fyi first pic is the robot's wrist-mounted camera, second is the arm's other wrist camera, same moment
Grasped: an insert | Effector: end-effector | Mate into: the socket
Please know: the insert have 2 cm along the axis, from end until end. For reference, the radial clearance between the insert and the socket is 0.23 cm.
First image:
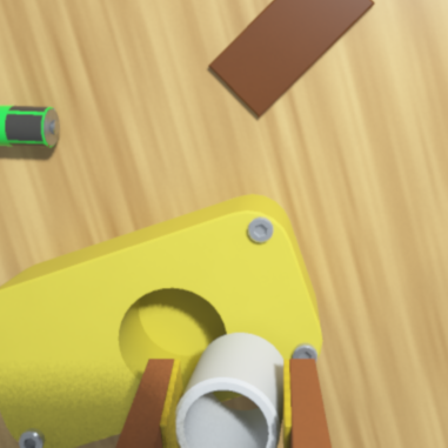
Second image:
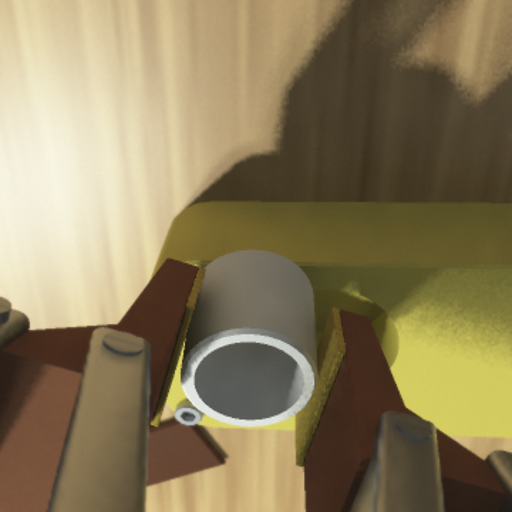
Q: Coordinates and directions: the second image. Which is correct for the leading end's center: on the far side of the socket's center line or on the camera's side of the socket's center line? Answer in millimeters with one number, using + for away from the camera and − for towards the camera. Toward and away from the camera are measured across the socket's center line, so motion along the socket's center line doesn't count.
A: -11.0

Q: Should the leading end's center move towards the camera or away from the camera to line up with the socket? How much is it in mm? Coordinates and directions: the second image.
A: 11.0 mm away

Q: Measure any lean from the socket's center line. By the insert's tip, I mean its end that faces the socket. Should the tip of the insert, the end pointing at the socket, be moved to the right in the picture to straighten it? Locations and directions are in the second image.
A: Yes

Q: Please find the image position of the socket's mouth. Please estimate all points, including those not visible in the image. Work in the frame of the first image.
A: (172, 340)

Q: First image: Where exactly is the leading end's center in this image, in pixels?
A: (242, 376)

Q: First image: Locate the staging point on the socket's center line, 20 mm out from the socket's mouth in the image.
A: (152, 385)

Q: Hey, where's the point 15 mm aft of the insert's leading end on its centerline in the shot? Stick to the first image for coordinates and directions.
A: (230, 414)

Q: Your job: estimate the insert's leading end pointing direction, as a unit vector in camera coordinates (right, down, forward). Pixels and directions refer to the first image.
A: [0.10, -0.13, 0.99]

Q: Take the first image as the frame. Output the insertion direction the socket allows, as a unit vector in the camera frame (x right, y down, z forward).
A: [0.02, -0.12, 0.99]

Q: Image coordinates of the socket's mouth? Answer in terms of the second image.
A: (329, 344)

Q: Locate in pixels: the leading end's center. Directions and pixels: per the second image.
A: (253, 298)

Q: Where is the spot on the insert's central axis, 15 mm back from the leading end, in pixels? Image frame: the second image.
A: (250, 358)

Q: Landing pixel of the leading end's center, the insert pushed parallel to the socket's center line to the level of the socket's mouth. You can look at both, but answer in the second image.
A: (254, 290)

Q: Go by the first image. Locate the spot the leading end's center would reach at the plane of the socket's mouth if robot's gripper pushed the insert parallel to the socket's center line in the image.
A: (243, 371)
